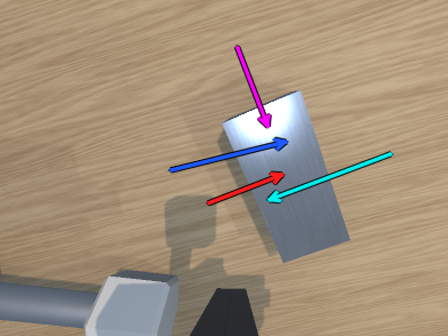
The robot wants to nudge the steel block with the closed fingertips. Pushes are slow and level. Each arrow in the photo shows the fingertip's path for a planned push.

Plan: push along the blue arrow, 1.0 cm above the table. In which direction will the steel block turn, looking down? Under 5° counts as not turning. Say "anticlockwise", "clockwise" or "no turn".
clockwise
